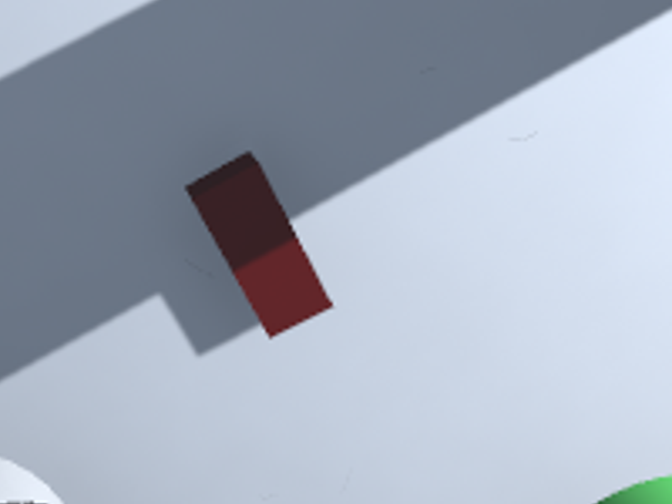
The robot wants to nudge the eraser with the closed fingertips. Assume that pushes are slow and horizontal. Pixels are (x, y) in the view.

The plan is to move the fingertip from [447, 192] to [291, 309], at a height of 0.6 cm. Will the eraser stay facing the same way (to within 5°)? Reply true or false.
false
